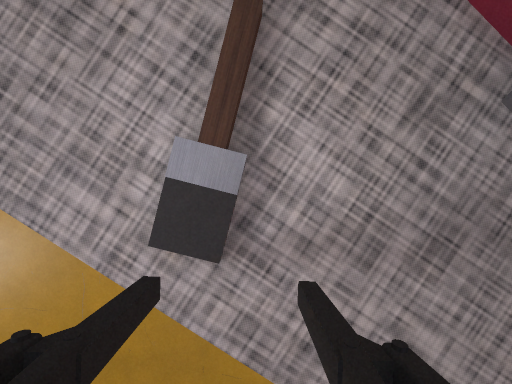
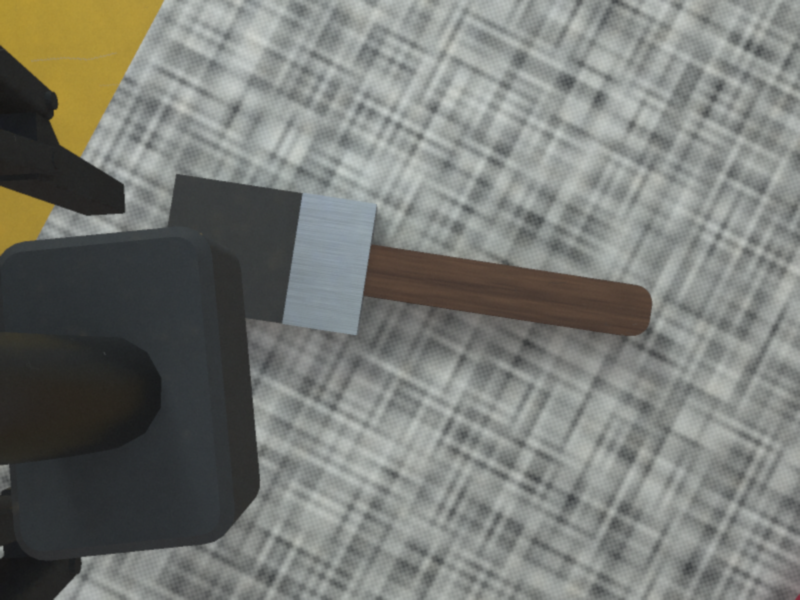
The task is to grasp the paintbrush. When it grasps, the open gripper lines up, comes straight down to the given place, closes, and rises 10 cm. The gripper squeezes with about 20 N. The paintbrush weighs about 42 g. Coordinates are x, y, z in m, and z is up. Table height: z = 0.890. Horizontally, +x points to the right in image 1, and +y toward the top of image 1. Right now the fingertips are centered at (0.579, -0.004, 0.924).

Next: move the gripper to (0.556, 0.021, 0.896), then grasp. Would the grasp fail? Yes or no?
No

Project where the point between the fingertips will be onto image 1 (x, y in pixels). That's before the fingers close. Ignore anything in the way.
(198, 235)
